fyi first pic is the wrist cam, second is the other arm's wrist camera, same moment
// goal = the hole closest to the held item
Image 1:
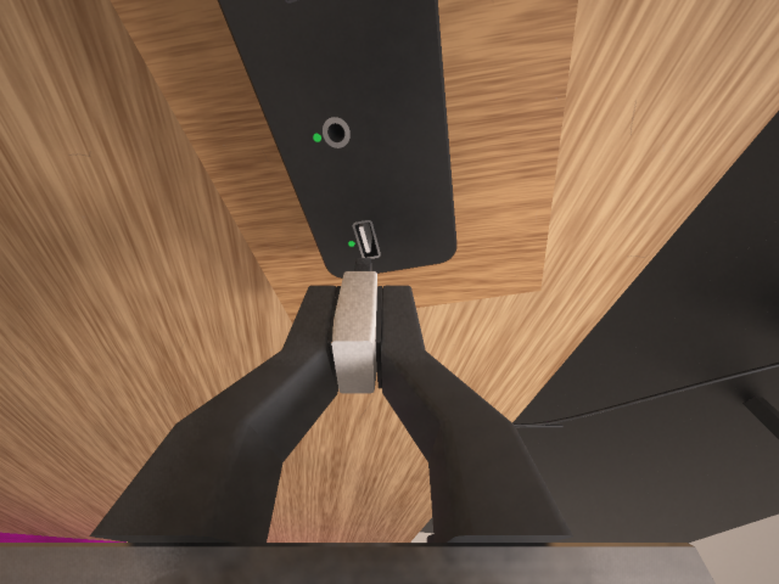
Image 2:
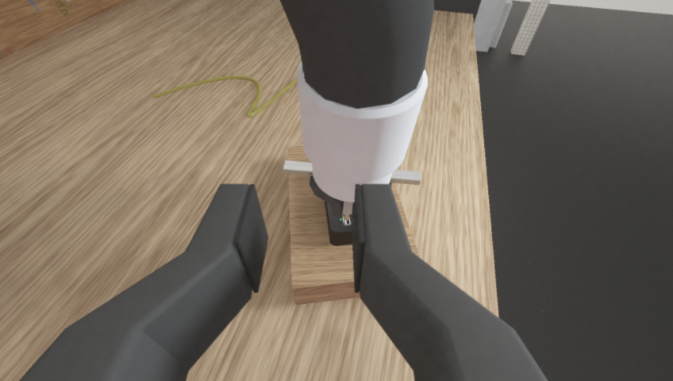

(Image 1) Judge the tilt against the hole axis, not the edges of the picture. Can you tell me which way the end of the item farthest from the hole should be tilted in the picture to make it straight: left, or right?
Left
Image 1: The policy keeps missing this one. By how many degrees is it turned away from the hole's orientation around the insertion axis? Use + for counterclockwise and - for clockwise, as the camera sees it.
-12°
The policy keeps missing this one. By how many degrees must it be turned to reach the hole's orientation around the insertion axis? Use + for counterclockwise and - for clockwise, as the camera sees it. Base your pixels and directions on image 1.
12°
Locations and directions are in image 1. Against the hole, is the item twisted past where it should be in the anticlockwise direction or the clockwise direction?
clockwise
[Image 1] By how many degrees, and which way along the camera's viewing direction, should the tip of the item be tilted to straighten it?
3° toward the camera
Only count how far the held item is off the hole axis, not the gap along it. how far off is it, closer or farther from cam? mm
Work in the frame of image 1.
farther, 5 mm
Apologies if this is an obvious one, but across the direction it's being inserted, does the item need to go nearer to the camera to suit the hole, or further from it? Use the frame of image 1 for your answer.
nearer
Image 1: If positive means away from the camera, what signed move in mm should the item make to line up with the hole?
-5 mm
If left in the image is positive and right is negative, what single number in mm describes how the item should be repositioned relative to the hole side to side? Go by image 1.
+1 mm
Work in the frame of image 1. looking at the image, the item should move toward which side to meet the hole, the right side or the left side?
the left side
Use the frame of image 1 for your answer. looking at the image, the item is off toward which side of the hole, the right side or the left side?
the right side
